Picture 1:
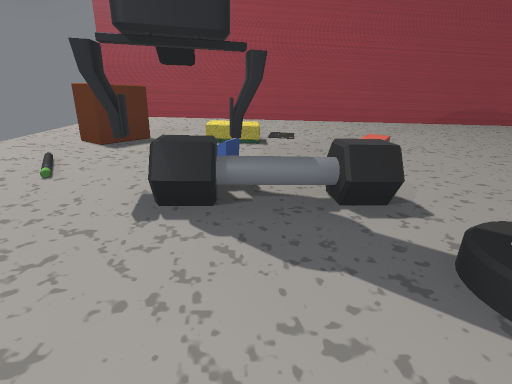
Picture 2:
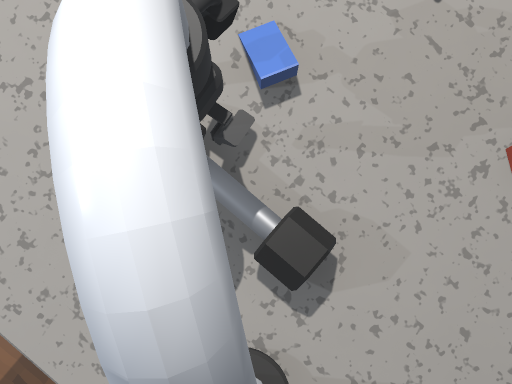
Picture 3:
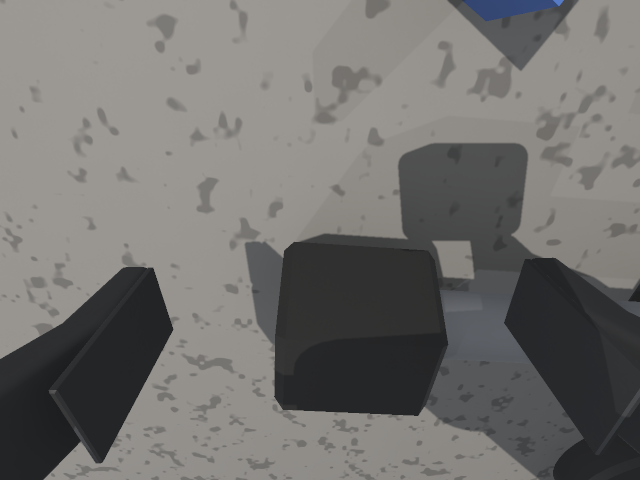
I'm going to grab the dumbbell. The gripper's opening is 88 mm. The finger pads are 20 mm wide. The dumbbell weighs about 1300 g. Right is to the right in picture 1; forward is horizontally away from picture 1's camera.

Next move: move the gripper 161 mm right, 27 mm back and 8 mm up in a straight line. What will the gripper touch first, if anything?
The dumbbell
